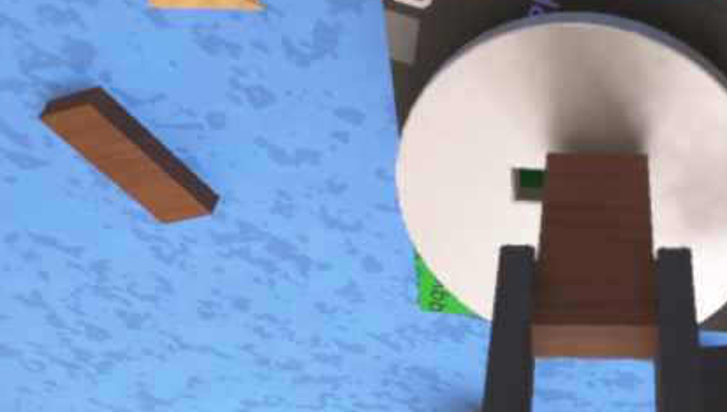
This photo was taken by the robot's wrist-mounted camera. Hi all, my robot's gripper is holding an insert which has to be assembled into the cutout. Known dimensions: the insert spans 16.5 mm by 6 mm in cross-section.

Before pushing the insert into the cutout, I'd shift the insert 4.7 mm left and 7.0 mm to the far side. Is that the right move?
Not yet. Tilt the insert's rear end 7.0° left and 2.9° to the near side, pivoting on its tip. Then make that move, and slide it straight in.

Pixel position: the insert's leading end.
(597, 168)

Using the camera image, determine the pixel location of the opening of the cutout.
(562, 188)

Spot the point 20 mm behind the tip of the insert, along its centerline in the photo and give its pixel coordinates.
(596, 243)

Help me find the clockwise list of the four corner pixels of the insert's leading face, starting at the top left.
(546, 152), (648, 154), (646, 184), (547, 183)

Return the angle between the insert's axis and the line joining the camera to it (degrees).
33.4

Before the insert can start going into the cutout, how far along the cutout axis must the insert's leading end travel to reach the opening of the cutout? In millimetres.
2.7 mm

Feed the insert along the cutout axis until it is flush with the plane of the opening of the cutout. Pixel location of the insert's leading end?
(599, 161)
